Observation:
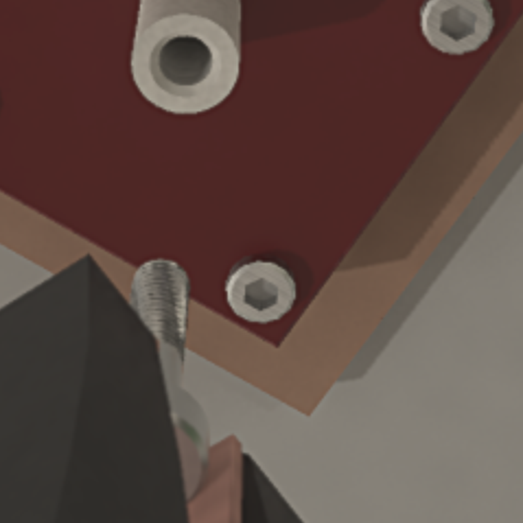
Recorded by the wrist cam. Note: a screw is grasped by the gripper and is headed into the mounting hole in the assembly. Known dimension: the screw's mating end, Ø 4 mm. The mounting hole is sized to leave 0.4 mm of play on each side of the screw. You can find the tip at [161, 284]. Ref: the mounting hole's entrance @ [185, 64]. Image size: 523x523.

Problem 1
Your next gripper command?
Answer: It's lined up and straight, so guide it straight in.
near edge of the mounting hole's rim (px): [187, 39]
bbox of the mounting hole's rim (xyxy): [158, 39, 212, 89]
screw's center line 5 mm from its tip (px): [157, 324]
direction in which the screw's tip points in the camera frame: [0.00, -0.27, 0.96]
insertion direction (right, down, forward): [0.00, -0.27, 0.96]
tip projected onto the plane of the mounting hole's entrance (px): [182, 61]
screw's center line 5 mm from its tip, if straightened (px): [157, 324]
